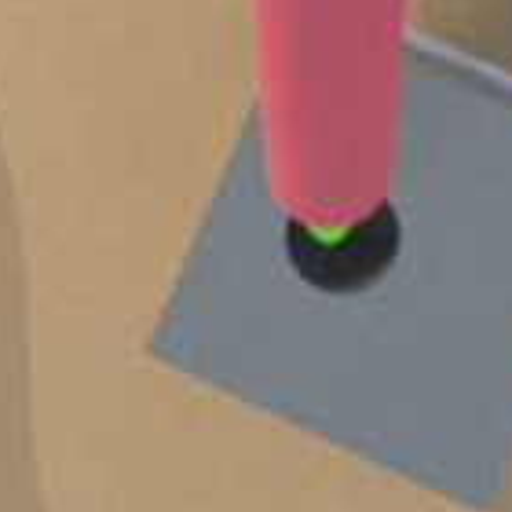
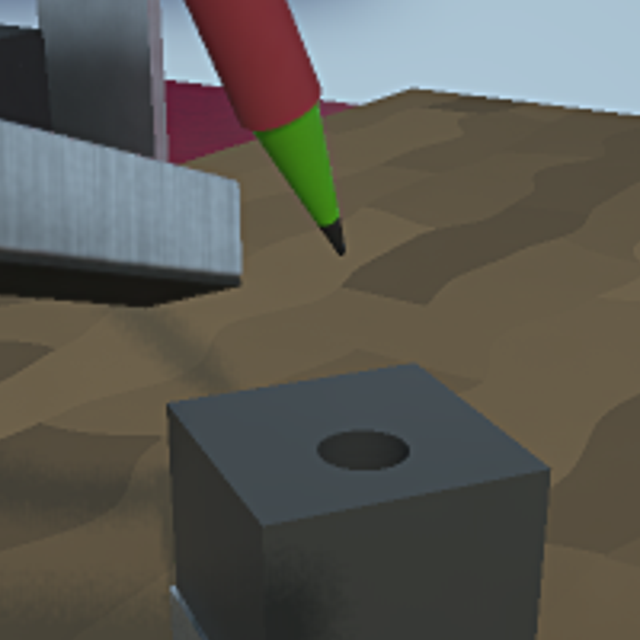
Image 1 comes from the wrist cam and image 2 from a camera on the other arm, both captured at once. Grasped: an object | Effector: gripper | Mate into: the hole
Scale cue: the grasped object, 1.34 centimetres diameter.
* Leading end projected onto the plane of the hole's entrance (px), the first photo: [347, 198]
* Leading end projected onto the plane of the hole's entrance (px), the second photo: [340, 457]
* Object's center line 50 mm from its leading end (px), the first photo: [329, 95]
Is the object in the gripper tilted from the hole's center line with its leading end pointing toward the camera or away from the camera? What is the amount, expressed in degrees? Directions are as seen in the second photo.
Away, 17.2 deg
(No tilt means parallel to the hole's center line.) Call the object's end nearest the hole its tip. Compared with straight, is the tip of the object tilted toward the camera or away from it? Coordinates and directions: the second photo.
The tip is tilted 17.2° away from the camera.
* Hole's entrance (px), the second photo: [363, 449]
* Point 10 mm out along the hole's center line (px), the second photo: [364, 398]
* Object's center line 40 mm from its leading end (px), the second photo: [250, 34]
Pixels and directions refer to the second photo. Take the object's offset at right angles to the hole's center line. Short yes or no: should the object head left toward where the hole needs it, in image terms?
No
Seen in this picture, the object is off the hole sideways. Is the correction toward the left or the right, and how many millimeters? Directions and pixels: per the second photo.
Toward the right, 4.0 mm
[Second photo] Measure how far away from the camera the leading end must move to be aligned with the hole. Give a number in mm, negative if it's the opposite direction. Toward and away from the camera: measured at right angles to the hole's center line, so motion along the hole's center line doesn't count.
3.3
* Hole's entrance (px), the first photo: [342, 235]
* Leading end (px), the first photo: [329, 242]
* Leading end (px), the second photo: [342, 252]
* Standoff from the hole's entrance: 37.4 mm
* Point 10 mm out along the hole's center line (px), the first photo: [337, 247]
